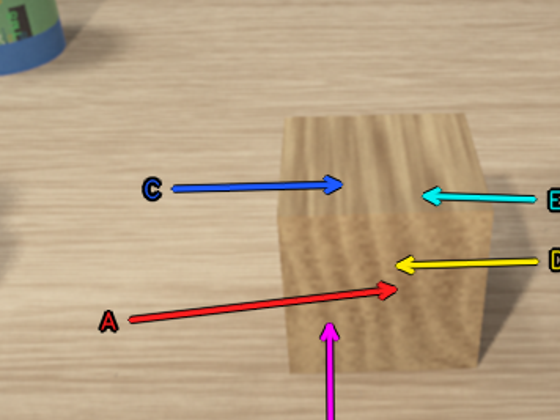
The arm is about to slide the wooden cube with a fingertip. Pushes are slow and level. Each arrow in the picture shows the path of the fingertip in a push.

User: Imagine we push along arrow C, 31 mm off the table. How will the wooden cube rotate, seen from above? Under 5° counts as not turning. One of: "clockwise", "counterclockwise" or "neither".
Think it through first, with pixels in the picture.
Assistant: The push goes from [174, 188] to [339, 184].
In the picture, it goes mostly right.
The center of mass is at [379, 240]. Projected to the push's height, it's at [379, 227].
The push's line passes above the center of mass.
Pushing right, above the center of mass, turns it clockwise.
Answer: clockwise
